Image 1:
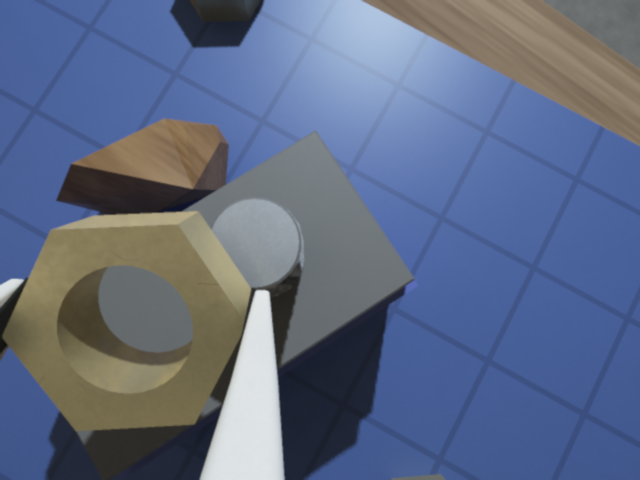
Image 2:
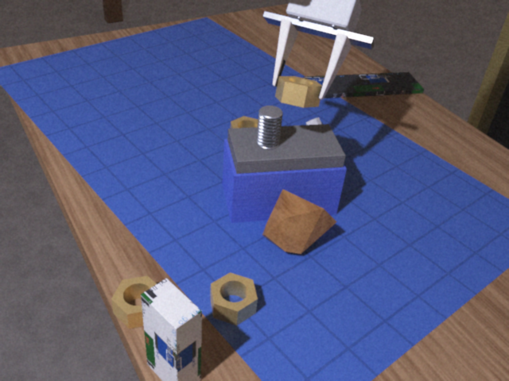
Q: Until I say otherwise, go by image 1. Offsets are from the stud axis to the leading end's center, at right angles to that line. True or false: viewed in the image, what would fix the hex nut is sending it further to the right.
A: True
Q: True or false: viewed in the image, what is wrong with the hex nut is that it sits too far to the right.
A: False
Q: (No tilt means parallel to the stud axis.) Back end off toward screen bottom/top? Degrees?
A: Toward screen bottom, 18°
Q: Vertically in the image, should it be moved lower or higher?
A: Higher
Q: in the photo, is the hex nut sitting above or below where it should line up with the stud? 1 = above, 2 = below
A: 2
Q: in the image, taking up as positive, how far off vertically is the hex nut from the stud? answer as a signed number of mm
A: -14.1 mm
